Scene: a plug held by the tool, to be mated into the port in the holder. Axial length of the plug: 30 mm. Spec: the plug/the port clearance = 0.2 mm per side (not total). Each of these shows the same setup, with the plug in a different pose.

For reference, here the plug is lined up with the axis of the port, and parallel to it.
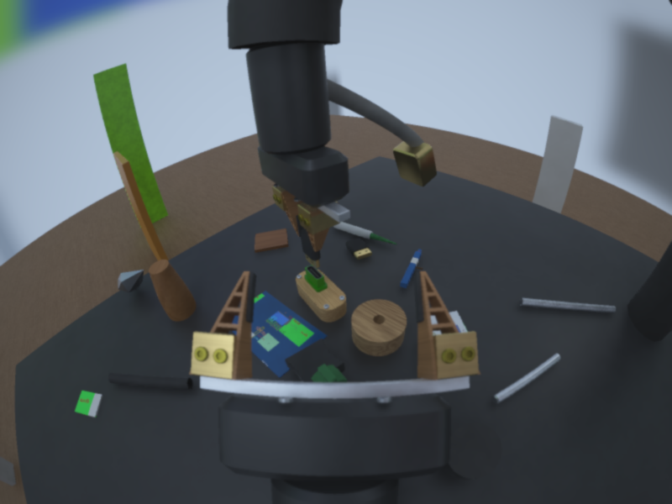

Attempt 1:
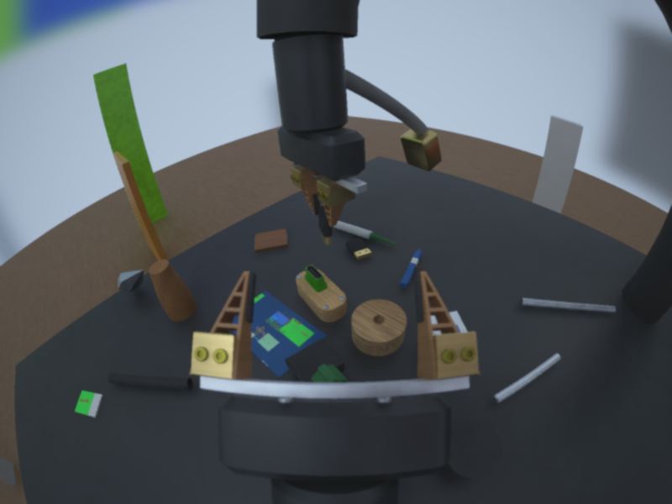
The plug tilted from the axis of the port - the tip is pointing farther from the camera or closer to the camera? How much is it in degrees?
5.4° farther
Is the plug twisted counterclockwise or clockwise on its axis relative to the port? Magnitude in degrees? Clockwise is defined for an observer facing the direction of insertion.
18.0° clockwise
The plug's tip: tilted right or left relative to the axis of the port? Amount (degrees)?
3.1° left
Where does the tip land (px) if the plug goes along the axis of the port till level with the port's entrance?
(327, 254)

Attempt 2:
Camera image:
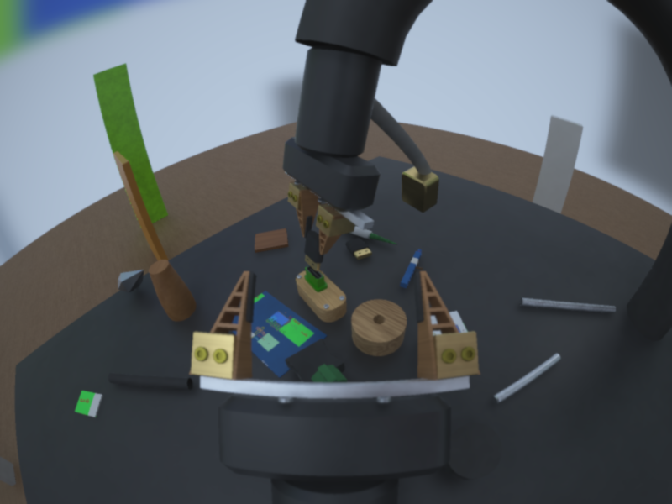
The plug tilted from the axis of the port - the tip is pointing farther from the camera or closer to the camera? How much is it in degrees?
0.9° closer
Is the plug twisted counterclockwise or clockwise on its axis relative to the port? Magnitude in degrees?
3.7° counterclockwise
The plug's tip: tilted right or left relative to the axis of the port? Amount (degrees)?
13.3° left
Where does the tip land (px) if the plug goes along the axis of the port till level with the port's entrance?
(313, 271)

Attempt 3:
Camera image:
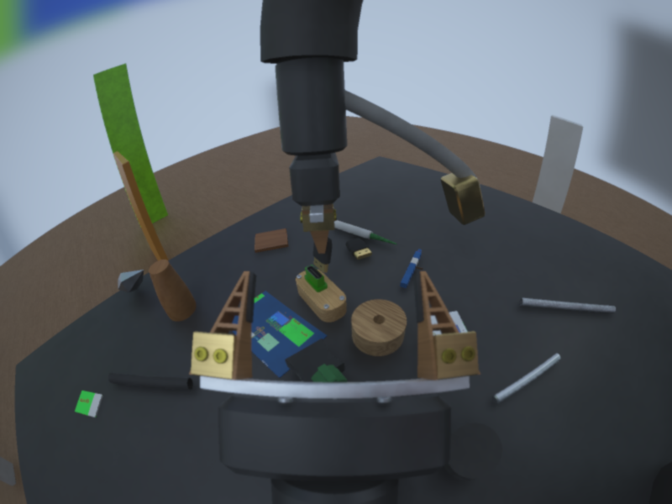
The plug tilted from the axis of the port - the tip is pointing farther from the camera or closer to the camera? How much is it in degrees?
9.0° closer
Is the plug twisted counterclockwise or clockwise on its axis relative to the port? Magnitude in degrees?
0.4° clockwise
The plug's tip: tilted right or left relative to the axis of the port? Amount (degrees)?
11.4° left
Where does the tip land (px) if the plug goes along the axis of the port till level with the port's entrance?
(320, 269)

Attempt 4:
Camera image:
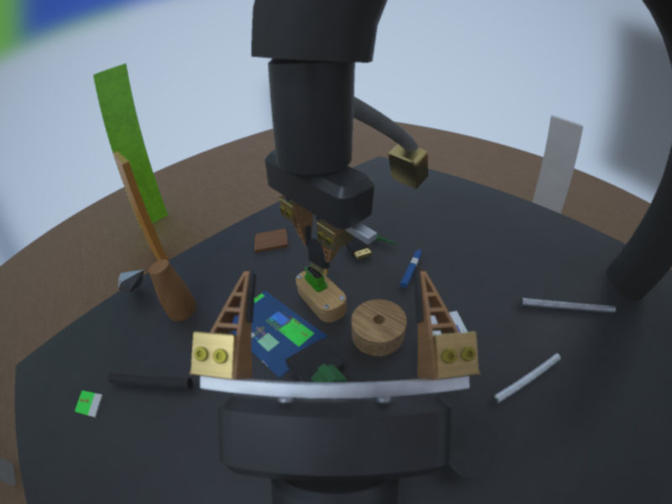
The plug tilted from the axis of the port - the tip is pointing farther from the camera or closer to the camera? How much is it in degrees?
6.7° farther
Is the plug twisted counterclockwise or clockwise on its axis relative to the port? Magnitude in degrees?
16.0° counterclockwise
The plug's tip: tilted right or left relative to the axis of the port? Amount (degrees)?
3.2° left
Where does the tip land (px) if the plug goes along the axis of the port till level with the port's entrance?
(319, 271)

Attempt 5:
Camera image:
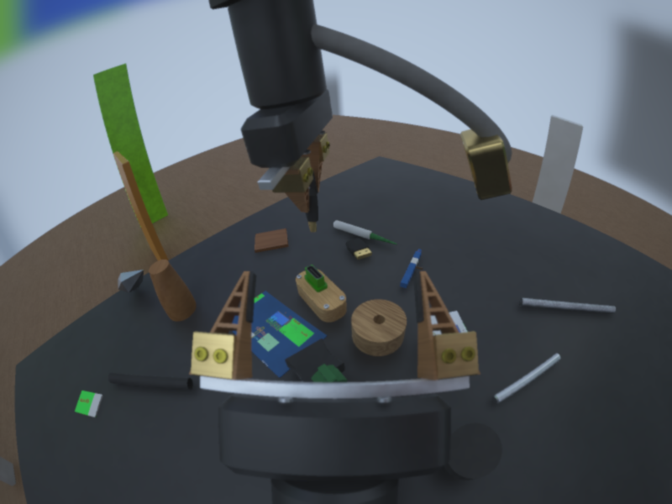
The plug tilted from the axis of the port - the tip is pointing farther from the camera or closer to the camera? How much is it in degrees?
6.7° closer
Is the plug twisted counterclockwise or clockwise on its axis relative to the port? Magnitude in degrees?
22.4° clockwise
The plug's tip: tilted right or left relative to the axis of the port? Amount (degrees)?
4.5° left
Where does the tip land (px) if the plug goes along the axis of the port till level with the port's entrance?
(318, 270)

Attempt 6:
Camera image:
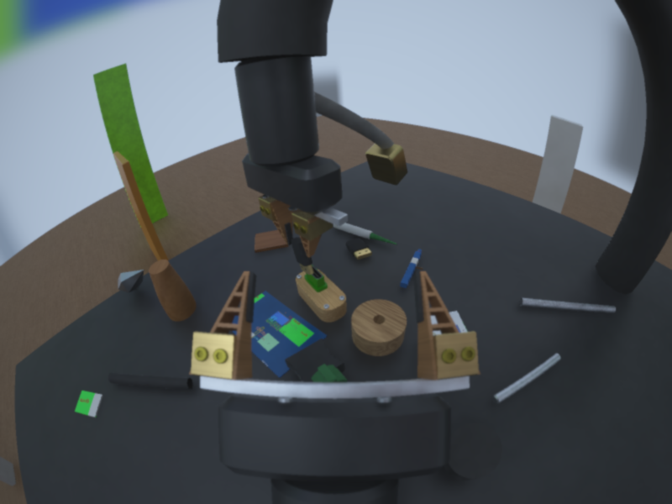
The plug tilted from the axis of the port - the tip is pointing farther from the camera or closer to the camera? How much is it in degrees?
15.7° closer
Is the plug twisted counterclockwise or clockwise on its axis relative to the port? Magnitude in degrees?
1.2° clockwise
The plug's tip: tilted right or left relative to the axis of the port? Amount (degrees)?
7.4° right
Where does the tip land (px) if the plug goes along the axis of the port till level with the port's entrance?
(308, 275)

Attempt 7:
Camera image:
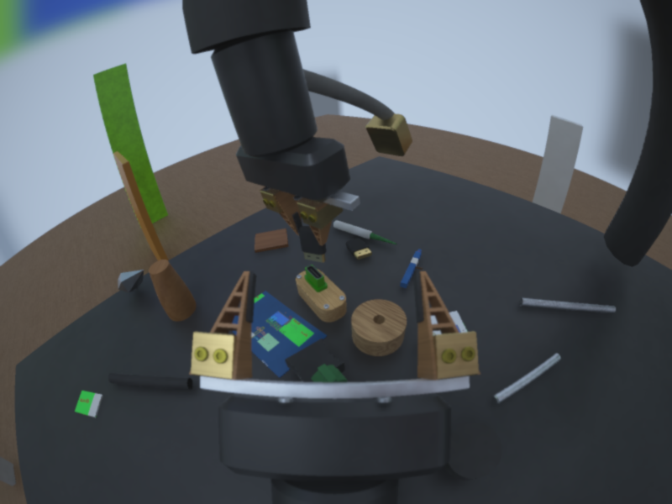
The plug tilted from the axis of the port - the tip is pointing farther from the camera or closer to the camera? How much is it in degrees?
0.0°
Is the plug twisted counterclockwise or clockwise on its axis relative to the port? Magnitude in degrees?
34.6° counterclockwise
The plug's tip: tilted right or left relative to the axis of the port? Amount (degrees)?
0.0°
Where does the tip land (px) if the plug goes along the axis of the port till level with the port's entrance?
(317, 275)
